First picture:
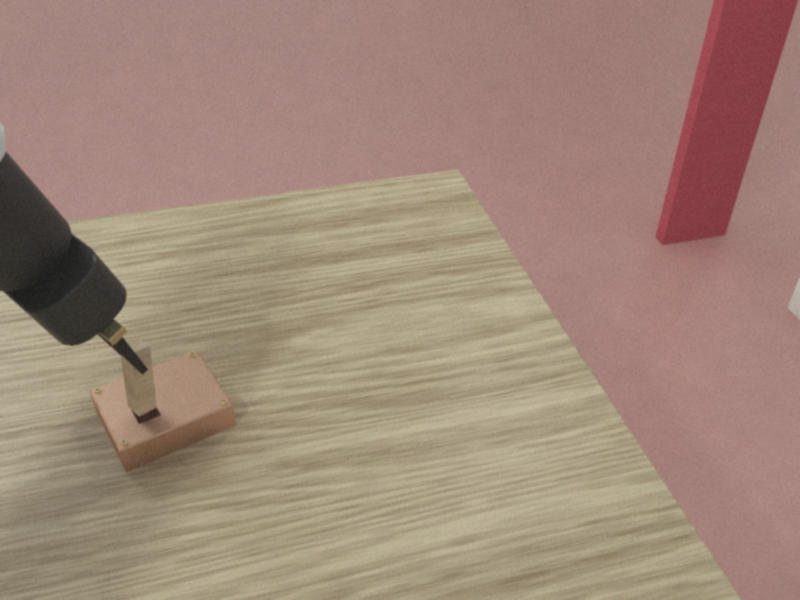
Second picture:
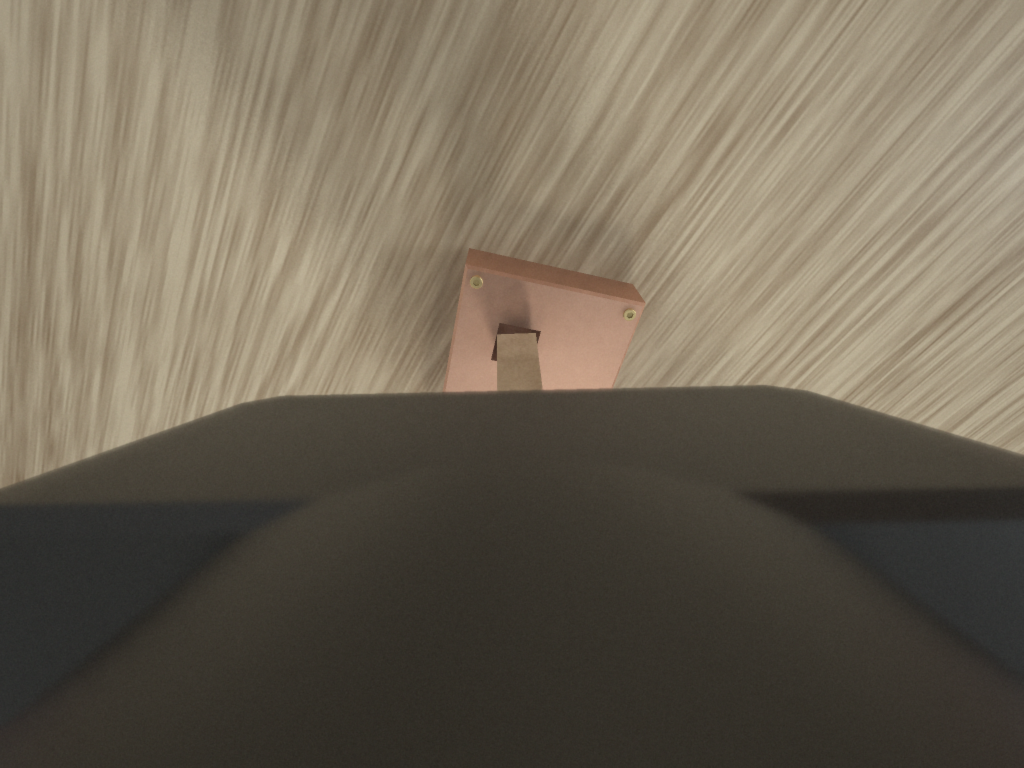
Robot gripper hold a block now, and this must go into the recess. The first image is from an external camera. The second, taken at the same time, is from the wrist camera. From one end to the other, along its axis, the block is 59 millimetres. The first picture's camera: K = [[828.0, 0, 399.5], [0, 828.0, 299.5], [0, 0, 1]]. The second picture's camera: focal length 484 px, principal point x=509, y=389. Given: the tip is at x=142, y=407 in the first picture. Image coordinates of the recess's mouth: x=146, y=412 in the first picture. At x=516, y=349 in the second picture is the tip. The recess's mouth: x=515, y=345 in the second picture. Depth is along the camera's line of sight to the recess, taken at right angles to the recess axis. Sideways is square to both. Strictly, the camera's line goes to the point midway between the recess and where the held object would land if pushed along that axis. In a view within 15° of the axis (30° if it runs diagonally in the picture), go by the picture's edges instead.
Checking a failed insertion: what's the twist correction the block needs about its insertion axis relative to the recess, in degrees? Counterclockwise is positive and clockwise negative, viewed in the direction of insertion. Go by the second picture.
-14°
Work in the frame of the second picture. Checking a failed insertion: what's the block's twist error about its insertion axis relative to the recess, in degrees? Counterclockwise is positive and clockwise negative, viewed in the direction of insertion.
14°
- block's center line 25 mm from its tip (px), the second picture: x=518, y=385
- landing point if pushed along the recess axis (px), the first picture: x=143, y=413
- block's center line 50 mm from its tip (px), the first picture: x=135, y=355
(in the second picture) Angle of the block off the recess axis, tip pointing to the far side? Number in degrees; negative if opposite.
-6
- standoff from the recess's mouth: 6.7 mm
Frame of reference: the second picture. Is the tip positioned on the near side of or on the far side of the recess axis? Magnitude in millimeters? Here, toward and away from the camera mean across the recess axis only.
near side, 1.6 mm
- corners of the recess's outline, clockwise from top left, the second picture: x=499, y=322, x=541, y=331, x=530, y=367, x=490, y=360
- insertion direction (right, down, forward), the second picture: [-0.01, -0.52, 0.85]
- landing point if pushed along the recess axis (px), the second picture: x=516, y=342
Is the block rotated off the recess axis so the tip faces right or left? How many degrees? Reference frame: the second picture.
0°
